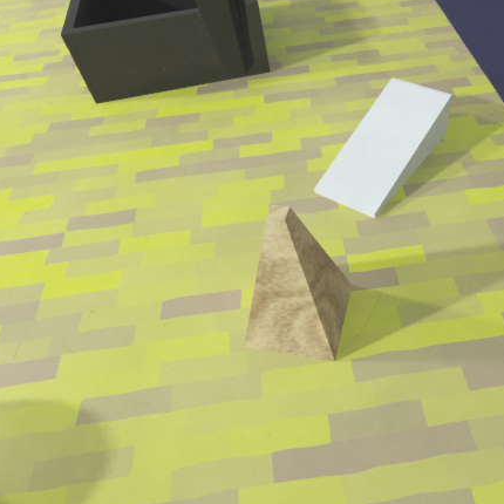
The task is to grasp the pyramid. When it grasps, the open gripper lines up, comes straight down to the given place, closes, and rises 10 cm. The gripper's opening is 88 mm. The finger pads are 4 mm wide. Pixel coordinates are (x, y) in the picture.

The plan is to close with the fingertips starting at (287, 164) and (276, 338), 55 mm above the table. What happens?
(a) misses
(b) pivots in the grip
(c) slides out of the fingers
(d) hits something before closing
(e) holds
e
